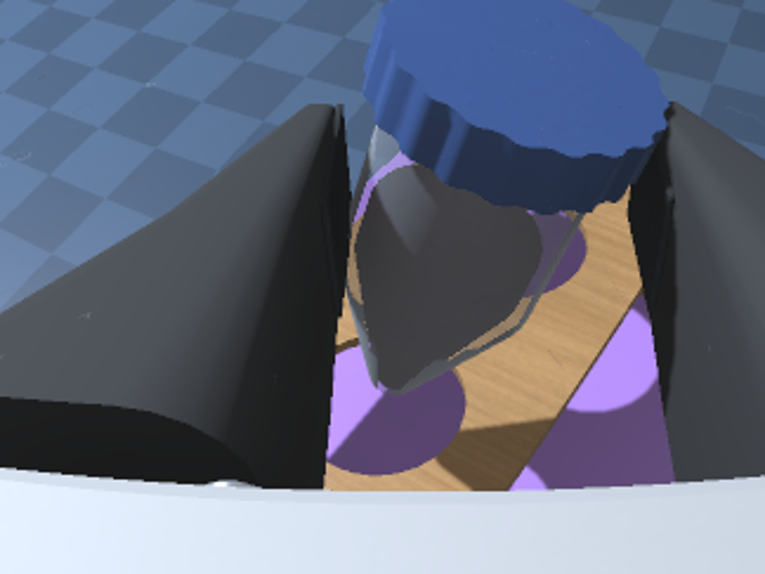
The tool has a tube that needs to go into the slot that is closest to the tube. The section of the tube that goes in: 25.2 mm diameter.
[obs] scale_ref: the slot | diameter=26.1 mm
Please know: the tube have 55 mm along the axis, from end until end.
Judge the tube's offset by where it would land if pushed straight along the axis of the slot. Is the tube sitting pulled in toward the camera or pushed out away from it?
Pulled in toward the camera, 4 mm.
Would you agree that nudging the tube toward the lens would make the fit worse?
Yes
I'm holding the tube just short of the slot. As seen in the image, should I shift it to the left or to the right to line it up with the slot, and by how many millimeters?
To the left, 2 mm
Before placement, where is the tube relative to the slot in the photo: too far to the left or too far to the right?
It's too far to the right.
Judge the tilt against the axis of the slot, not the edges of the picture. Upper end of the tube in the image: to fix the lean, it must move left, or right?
left
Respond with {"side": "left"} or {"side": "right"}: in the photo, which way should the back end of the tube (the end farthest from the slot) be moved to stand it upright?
{"side": "left"}
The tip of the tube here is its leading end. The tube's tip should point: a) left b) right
b
